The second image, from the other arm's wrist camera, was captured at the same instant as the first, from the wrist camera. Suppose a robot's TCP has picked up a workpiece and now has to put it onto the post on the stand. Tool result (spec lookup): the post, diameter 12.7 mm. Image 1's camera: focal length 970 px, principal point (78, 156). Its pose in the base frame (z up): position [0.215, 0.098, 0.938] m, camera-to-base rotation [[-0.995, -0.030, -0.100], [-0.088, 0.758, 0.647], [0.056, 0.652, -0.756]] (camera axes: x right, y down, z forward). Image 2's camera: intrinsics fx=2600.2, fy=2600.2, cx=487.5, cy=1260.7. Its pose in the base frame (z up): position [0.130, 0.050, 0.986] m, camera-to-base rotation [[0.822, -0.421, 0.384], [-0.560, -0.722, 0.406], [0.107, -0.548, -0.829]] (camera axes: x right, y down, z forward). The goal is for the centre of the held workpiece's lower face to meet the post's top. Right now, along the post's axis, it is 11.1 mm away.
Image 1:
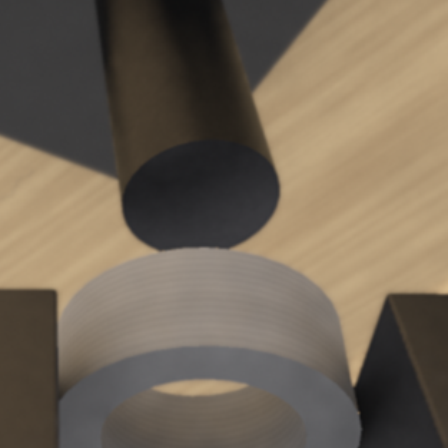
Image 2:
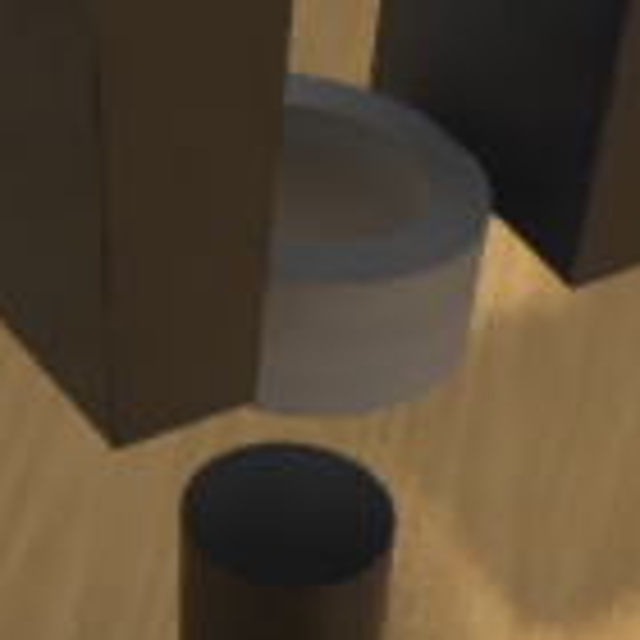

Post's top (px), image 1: (201, 201)
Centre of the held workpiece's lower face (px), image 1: (196, 341)
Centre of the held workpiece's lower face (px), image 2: (284, 309)
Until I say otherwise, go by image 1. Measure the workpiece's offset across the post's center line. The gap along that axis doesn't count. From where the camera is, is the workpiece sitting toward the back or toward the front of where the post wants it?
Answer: back
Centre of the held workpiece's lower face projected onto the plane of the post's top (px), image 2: (277, 469)
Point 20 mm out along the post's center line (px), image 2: (305, 210)
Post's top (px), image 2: (288, 513)
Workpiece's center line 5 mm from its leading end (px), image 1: (200, 399)
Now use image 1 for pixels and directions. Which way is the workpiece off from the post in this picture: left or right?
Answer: left
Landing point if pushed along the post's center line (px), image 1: (176, 232)
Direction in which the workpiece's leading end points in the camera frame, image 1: [0.04, -0.67, 0.74]
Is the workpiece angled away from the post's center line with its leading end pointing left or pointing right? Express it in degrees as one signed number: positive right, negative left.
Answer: 5.9
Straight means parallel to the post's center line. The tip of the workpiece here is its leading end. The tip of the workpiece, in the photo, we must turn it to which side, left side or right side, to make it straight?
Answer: left
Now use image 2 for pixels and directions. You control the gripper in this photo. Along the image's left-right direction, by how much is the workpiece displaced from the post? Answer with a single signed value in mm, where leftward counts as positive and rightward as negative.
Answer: +0.8 mm
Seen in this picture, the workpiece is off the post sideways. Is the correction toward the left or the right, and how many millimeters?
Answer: Toward the right, 0.8 mm
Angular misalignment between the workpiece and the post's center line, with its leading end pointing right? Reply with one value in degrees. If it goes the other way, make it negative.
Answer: -3.7
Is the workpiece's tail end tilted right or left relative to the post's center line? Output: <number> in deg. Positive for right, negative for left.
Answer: 3.7
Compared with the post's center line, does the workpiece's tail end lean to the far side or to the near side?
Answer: Far side
